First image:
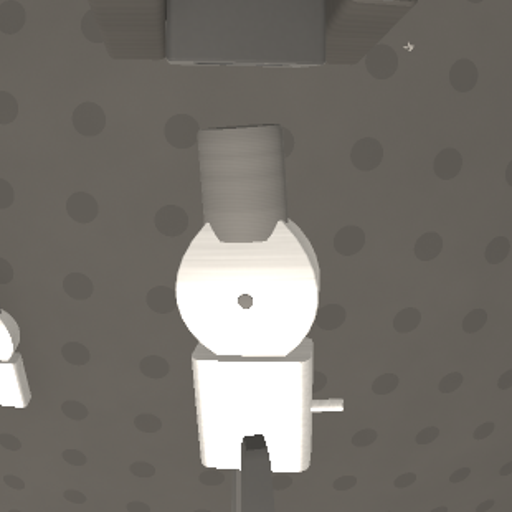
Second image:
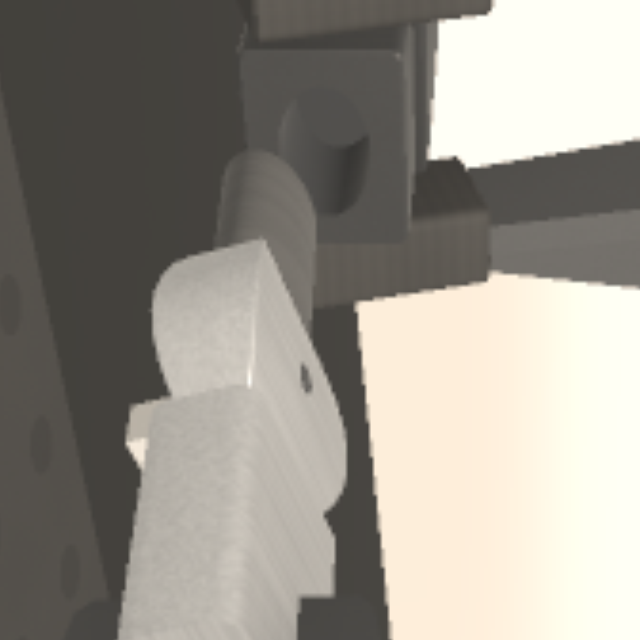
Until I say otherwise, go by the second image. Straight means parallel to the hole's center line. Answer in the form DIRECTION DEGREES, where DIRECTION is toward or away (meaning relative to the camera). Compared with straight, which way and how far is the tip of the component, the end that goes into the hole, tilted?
toward 5

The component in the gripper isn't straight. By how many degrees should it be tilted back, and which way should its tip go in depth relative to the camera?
5°, tip away from the camera

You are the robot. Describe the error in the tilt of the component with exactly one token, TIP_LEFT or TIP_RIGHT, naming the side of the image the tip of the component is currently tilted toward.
TIP_LEFT

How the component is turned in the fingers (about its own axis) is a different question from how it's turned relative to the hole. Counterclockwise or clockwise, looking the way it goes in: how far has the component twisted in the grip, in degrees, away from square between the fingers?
counterclockwise, 16 degrees

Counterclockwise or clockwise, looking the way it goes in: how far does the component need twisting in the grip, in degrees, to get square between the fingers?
clockwise, 16 degrees

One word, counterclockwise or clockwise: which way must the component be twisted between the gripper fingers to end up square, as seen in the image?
clockwise

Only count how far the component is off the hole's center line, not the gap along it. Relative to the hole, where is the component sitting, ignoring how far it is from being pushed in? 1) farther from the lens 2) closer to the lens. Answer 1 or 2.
1

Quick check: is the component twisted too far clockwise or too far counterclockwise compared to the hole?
counterclockwise

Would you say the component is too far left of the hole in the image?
Yes
